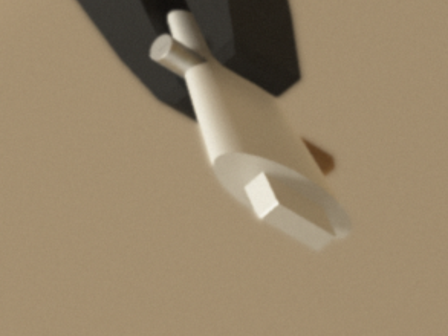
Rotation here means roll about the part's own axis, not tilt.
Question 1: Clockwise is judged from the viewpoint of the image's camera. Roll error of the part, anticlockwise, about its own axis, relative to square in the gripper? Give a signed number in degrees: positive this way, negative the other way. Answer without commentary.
1
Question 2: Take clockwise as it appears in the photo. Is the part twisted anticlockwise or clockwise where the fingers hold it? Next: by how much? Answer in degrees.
Anticlockwise, 1°
